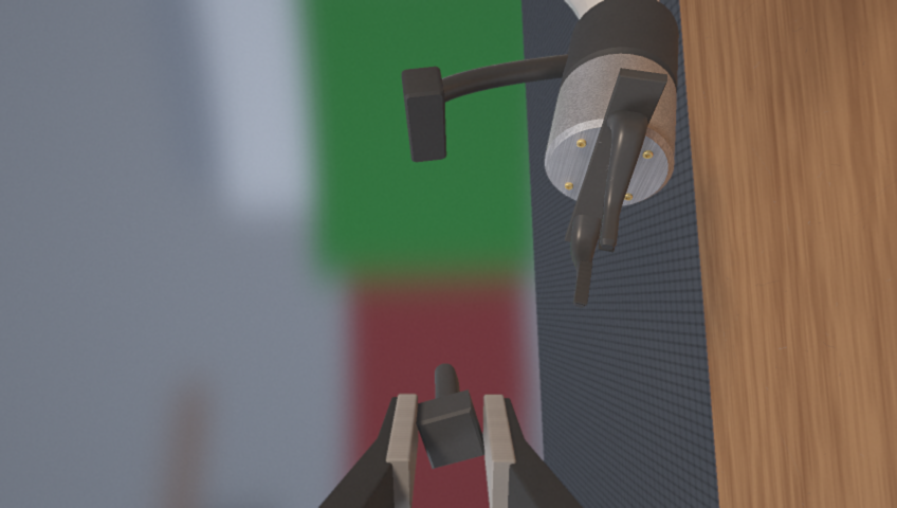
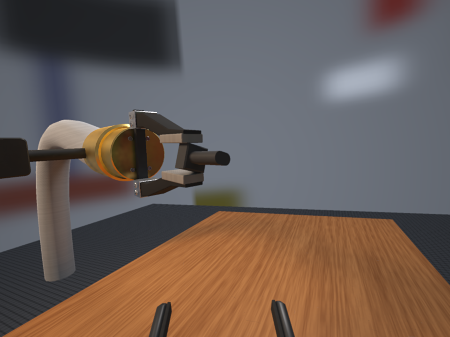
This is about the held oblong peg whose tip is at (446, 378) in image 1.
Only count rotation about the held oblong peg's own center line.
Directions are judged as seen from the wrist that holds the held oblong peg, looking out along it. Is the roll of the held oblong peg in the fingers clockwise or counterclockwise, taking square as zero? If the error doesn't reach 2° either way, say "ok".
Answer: counterclockwise

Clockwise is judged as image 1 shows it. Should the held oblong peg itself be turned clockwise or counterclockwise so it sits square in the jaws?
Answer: clockwise

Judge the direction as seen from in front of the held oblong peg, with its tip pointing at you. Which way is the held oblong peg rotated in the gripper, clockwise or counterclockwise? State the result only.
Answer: clockwise
